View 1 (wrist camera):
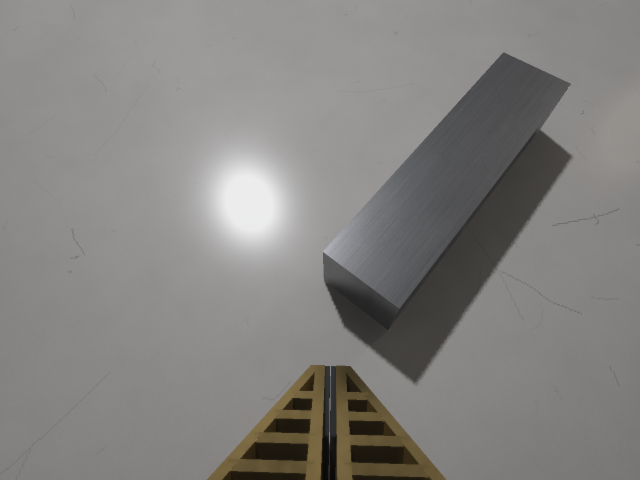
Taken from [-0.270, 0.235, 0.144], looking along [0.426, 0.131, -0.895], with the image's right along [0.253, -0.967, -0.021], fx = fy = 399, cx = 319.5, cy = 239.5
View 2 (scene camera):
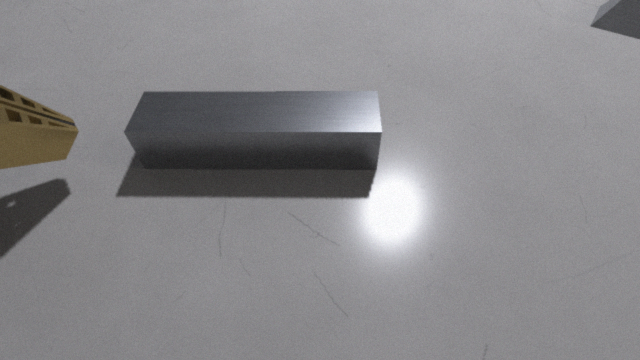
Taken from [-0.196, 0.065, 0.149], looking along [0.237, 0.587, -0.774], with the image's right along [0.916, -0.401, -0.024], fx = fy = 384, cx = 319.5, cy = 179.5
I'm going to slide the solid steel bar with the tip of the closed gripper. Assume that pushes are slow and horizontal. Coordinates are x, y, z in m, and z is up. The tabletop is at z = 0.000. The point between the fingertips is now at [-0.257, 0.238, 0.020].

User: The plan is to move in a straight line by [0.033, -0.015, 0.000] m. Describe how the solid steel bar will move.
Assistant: It slides along with almost no turn.

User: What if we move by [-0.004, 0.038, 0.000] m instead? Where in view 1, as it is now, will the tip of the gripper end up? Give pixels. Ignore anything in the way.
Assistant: [203, 370]

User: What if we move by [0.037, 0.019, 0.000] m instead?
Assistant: [303, 263]
